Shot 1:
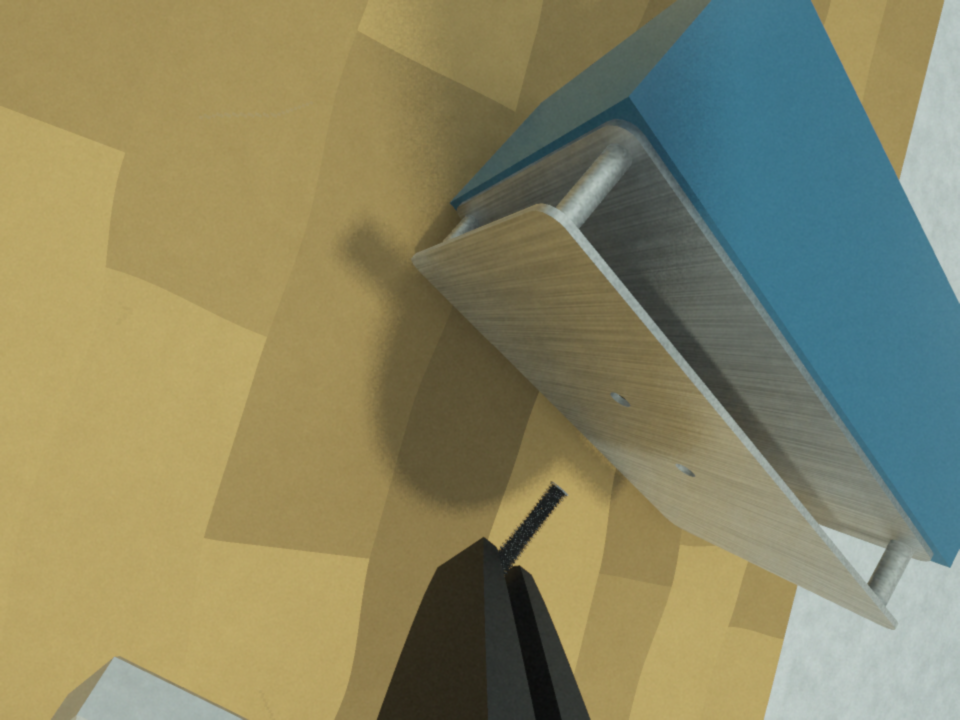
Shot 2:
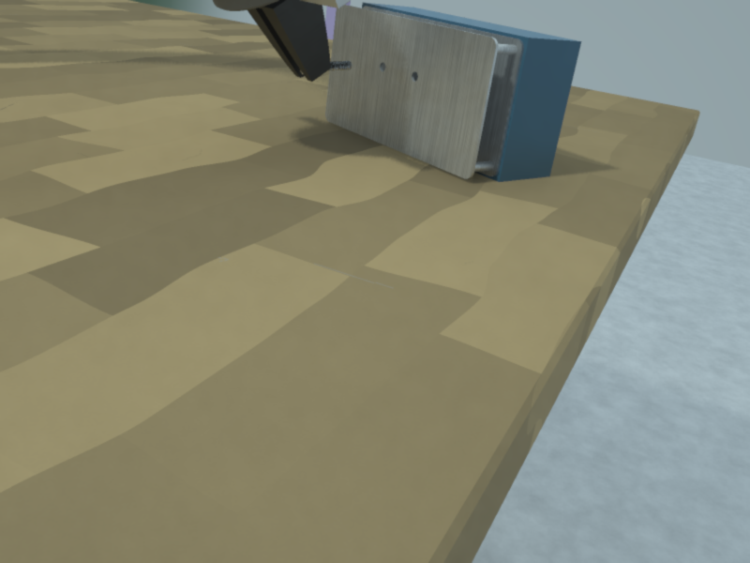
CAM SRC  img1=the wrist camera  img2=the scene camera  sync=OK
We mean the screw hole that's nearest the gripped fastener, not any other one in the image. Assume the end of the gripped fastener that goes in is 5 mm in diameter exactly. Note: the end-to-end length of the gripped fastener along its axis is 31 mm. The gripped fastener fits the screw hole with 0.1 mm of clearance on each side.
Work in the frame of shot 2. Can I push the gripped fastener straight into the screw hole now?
No. Tilt the gripped fastener's rear end 3 deg toward the top of the picture, pivoting on its leading end. Shift the gripped fastener 1 mm further from the camera. Then push it straight in.
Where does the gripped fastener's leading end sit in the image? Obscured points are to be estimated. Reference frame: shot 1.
[560, 488]
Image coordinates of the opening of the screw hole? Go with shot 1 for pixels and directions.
[620, 399]
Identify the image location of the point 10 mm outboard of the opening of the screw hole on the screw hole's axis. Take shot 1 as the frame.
[595, 434]
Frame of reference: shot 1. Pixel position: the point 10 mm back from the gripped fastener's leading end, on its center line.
[531, 524]
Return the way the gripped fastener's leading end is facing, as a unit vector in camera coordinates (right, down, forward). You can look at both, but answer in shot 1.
[0.64, -0.75, 0.16]
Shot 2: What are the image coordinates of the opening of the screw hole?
[382, 66]
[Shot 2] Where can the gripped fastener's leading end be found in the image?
[349, 65]
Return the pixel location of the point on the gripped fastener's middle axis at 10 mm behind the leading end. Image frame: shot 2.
[334, 65]
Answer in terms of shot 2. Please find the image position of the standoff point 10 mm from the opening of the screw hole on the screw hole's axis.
[369, 66]
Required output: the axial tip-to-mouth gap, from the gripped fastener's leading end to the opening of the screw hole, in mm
24 mm
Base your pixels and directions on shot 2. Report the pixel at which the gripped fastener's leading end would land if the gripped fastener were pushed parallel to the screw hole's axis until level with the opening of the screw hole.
[383, 66]
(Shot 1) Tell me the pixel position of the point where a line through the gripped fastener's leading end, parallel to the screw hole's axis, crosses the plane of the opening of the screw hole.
[622, 401]
